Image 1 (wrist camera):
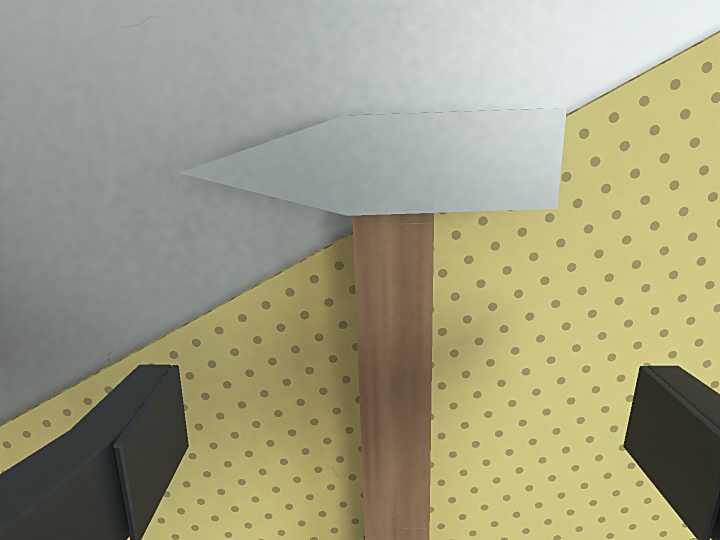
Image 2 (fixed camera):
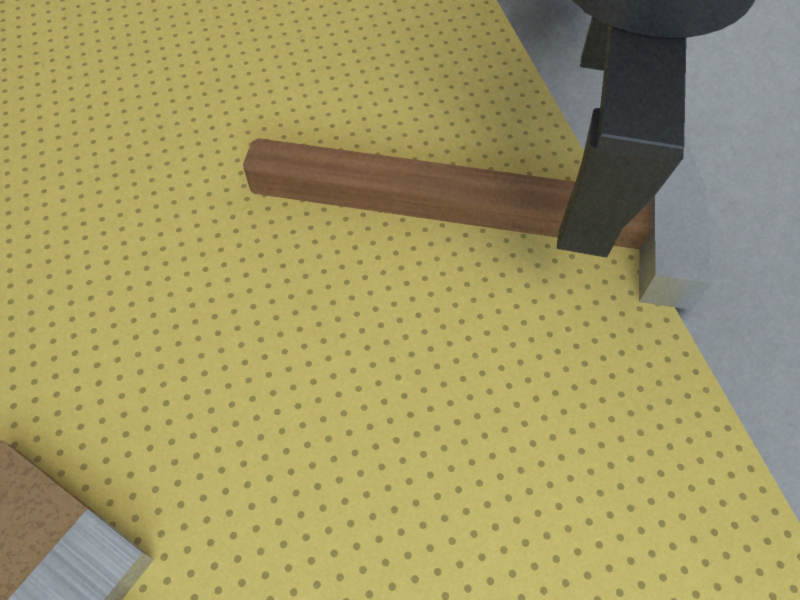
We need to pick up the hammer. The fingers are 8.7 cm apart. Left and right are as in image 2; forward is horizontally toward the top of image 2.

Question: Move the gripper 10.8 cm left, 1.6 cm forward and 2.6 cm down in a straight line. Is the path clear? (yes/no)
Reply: yes
